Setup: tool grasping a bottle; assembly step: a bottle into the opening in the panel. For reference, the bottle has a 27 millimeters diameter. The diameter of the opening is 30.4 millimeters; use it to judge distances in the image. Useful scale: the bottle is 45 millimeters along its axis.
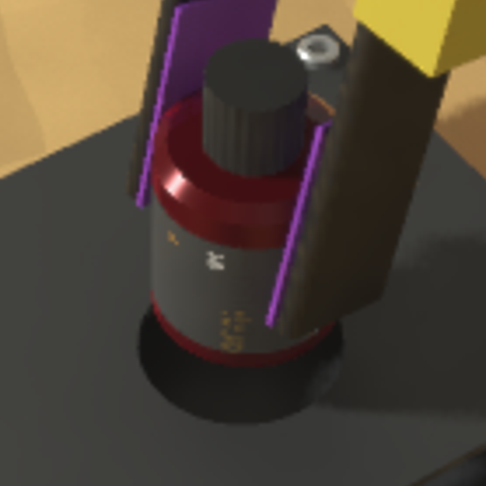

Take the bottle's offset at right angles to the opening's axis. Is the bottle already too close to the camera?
No
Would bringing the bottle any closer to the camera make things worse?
No
